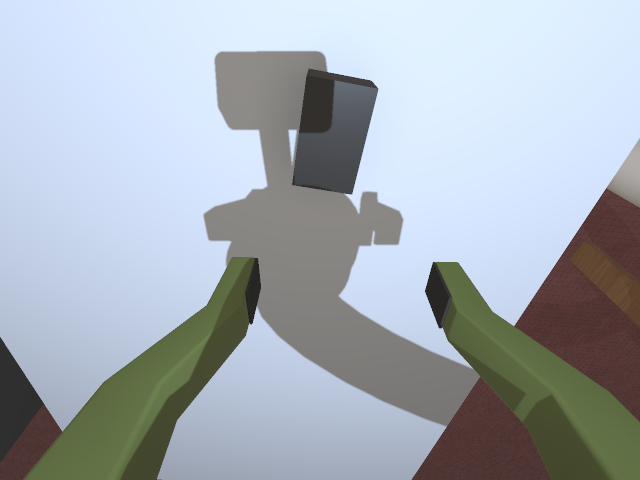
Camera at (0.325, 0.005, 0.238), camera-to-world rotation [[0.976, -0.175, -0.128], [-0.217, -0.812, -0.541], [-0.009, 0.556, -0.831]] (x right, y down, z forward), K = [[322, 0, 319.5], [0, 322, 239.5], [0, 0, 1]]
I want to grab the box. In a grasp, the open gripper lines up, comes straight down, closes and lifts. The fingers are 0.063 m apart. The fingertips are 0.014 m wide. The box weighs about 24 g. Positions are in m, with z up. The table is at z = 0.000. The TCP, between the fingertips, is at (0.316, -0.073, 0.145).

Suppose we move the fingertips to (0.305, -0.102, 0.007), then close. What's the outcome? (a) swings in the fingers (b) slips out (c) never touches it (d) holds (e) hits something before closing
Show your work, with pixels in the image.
Open fingertips: (287, 190) and (367, 192)
Their height above the table: 0.007 m
Way in: clear.
Between the pads: nothing. They close 0.003 m to the side of it.
Answer: c
